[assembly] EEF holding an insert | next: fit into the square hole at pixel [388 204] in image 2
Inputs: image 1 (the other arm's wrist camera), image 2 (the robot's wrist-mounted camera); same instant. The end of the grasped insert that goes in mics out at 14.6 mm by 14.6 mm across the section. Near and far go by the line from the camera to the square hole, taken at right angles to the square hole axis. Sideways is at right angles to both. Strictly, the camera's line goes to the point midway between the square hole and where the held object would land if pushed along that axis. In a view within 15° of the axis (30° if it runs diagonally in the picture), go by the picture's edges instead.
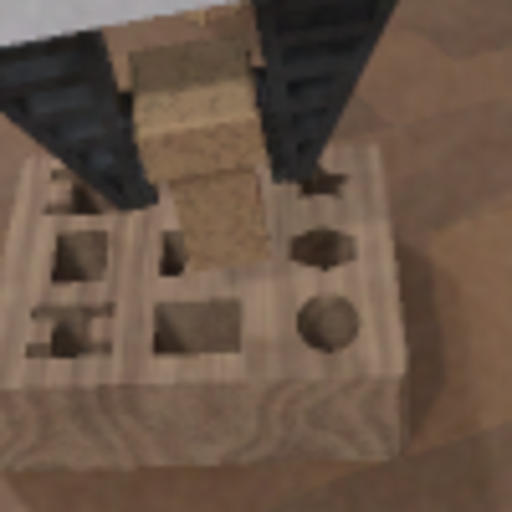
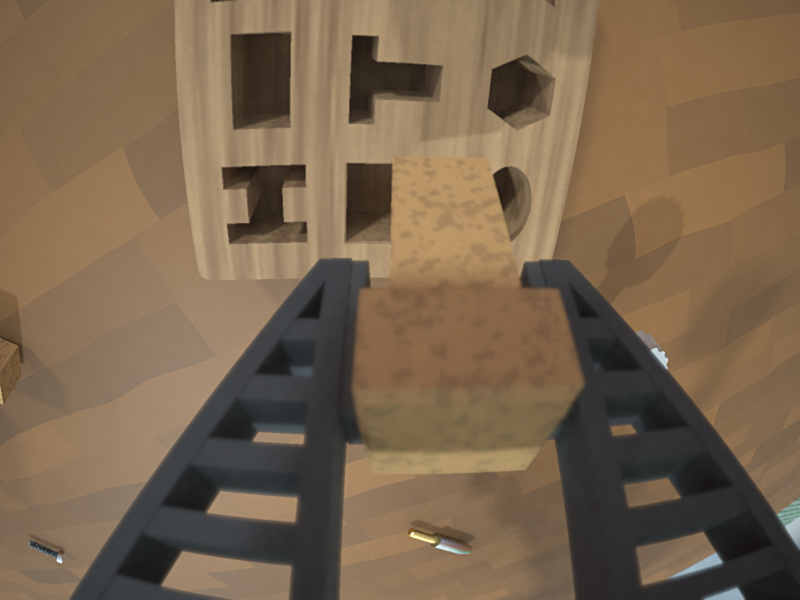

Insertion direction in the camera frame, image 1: [-0.01, 0.74, 0.67]
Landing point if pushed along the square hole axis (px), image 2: (421, 168)
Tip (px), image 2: (438, 194)
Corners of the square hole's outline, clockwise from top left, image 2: (347, 163), (433, 165), (426, 242), (345, 242)
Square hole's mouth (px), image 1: (199, 325)
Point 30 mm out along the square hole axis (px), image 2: (412, 281)
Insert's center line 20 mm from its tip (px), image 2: (447, 284)
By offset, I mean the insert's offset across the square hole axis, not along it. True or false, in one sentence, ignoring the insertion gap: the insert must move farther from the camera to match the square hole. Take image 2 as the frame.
True, it must move farther from the camera.
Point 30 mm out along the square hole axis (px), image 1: (190, 192)
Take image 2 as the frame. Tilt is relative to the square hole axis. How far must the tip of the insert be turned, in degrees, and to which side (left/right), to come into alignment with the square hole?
13 degrees, left
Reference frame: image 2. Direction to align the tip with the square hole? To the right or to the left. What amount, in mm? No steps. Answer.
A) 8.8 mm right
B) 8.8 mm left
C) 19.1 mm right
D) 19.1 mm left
B
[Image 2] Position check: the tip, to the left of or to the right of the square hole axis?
Right
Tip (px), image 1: (228, 235)
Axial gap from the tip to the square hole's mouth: 15.1 mm
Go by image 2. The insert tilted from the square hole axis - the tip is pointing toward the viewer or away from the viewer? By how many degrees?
12° toward
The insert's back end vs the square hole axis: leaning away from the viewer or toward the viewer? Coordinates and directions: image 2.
Away
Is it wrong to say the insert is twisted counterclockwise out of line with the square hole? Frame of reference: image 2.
No
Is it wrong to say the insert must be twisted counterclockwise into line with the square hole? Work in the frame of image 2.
Yes
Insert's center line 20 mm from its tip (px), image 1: (211, 166)
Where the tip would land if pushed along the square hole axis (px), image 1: (231, 300)
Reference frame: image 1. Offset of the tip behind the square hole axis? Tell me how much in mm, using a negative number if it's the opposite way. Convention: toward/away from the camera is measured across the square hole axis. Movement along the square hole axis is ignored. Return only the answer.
7.4
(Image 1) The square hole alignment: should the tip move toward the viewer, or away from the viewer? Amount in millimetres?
7.4 mm toward
